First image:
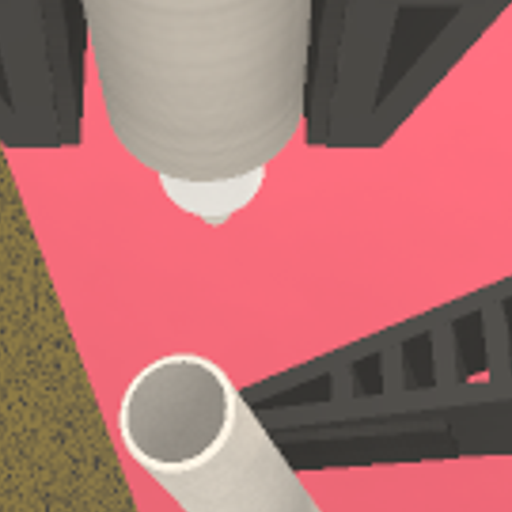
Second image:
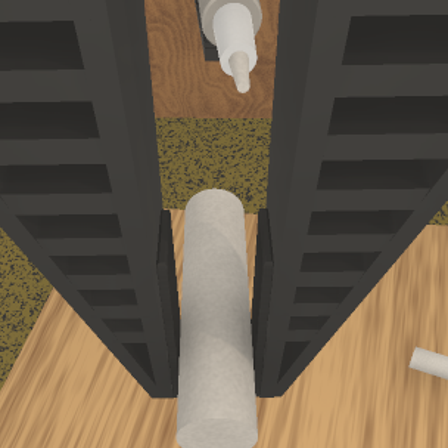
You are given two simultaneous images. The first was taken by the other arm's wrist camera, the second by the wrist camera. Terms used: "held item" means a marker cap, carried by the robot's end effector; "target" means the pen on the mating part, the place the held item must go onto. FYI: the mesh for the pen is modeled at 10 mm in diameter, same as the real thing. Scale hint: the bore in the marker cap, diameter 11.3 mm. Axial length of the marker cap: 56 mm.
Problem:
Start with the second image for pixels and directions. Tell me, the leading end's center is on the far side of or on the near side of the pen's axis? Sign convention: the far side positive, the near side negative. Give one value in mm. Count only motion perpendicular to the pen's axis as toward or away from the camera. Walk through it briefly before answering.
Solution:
The second image: leading end at (214, 212), pen at (243, 87)
The first image: leading end at (176, 410), pen at (214, 209)
Let g be the gap along the axis, d the offset away from the second image's camera, and s the offset to the right in the second image
s ≈ -10.8 mm
In the second image it looks 23.1 mm out along the axis: 0.66 g + 0.75 d + 0.04 s = 23.1
In the first image it looks -5.9 mm across the axis (right is positive): -0.98 d + 0.2 s = -5.9
Solving: g = 31.3 mm, d = 3.8 mm
Answer: 3.8
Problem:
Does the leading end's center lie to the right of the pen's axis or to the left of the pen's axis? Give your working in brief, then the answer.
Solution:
Leading end at (214, 212), pen at (243, 87)
Gap along the axis ≈ 31.5 mm
Pushed straight on, it lands at (201, 109)
Its miss has a component of 44.8 px left
Scale that way ≈ 4.15 px/mm
Offset = 44.8 / 4.15 = 10.8 mm
Answer: left
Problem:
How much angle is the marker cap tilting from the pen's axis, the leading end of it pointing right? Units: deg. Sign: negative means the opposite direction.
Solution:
3
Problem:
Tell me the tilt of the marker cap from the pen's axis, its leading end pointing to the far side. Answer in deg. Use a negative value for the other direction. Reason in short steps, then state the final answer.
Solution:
If it were straight, the marker cap would be seen about 52° from end-on
It's seen about 39° from end-on
Its back end leans 52 - 39 = 13° to the near side, so its leading end points to the far side
Answer: 13
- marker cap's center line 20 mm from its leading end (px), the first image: (223, 468)
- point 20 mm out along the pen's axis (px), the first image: (221, 284)
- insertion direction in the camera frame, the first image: [-0.05, -0.50, -0.87]
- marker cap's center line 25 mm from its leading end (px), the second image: (215, 295)
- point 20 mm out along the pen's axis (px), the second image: (254, 151)
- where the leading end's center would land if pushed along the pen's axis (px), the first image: (156, 317)
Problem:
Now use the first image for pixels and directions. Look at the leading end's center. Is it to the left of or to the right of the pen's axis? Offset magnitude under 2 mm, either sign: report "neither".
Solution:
left
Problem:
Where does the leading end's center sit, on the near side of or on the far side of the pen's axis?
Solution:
near side
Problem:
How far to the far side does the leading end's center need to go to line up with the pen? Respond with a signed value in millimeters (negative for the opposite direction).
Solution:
9.4
